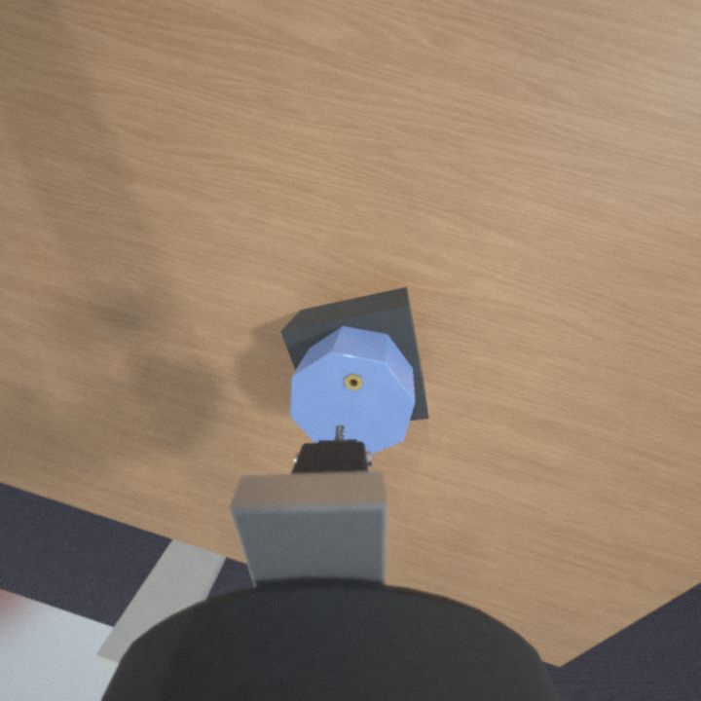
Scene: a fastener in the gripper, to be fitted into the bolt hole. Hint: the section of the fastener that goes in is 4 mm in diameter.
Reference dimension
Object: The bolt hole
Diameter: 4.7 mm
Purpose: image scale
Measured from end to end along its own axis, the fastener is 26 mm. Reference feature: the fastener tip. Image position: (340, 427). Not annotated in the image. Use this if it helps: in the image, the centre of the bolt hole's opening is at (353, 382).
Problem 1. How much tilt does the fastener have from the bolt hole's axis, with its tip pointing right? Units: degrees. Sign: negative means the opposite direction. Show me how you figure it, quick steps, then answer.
Tip at (340, 427)
10 mm back along its center line: (338, 443)
If it were straight, that would be at (336, 443)
The difference has a component of 2.7 px right
At about 2.41 px/mm, that's 2.7 / 2.41 = 1.1 mm
Its rear end leans asin(1.1 / 10) = 6° that way, so its tip points left
So: -6
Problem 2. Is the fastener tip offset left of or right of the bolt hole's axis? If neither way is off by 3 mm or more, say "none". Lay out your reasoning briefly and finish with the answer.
Tip at (340, 427), bolt hole at (353, 382)
Gap along the axis ≈ 36.4 mm
Pushed straight in, it lands at (352, 383)
Its miss has a component of 1.3 px left
Scale that way ≈ 1.81 px/mm
Offset = 1.3 / 1.81 = 0.7 mm
So: none
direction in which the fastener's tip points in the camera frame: [0.05, -0.45, 0.89]
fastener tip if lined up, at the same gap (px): (342, 426)
